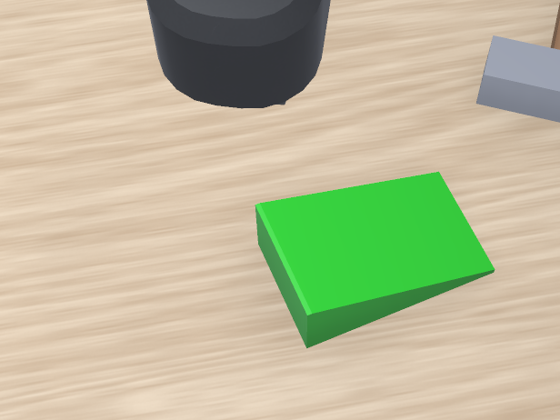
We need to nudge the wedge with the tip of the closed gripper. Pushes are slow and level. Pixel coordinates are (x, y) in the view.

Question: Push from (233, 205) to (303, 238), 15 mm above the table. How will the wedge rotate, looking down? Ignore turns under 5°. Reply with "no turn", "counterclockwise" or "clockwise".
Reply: counterclockwise
